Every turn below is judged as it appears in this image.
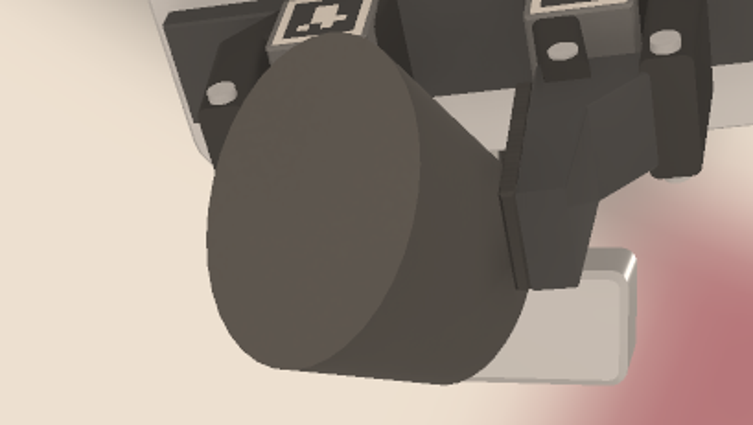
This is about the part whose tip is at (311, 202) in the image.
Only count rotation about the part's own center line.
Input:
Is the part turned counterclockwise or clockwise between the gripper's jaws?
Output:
clockwise
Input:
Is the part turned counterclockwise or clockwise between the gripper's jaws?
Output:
clockwise
